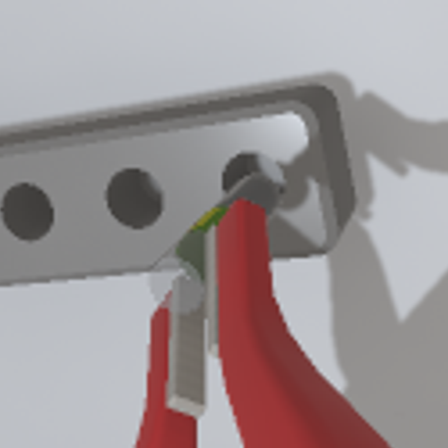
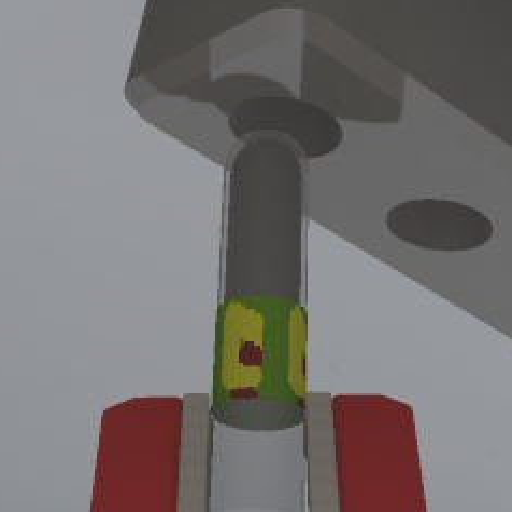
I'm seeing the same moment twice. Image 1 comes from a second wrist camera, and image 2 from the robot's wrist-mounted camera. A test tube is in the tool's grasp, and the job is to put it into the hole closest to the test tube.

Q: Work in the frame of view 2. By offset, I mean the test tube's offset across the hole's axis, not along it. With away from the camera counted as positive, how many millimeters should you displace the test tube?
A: 2 mm
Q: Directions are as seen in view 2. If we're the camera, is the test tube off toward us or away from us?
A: toward us
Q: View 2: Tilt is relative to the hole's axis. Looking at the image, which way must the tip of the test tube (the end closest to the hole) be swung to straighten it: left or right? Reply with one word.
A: right
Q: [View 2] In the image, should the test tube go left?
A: No
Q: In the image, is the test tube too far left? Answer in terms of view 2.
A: Yes
